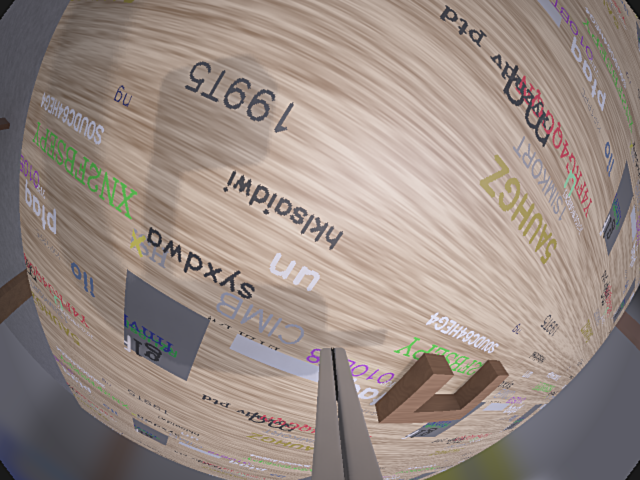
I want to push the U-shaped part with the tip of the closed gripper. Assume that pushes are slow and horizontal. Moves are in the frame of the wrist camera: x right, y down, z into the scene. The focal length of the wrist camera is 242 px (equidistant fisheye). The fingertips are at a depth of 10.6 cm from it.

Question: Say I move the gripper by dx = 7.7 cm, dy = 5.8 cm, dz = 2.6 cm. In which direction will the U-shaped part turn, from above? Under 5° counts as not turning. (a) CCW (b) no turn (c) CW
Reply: b

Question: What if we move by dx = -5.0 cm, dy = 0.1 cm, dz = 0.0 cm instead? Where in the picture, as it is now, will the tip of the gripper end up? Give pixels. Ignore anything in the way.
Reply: [231, 347]

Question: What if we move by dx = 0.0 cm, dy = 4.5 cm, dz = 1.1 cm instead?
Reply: [330, 407]
